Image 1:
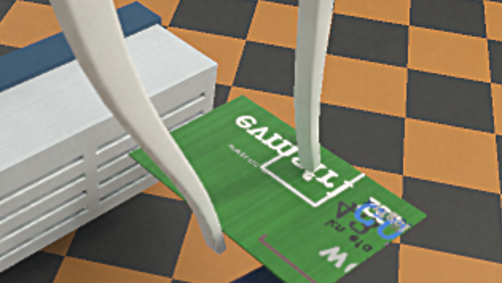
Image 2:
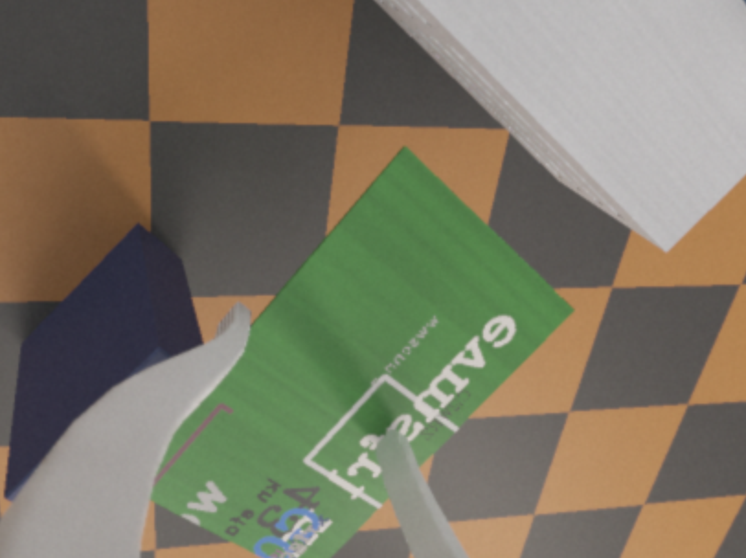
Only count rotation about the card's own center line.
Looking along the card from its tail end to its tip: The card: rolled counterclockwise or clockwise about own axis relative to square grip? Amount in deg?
clockwise, 17 degrees
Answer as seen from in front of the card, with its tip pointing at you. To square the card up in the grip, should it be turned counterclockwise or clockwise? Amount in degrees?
clockwise, 17 degrees
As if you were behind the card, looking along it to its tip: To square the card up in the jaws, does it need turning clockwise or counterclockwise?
counterclockwise
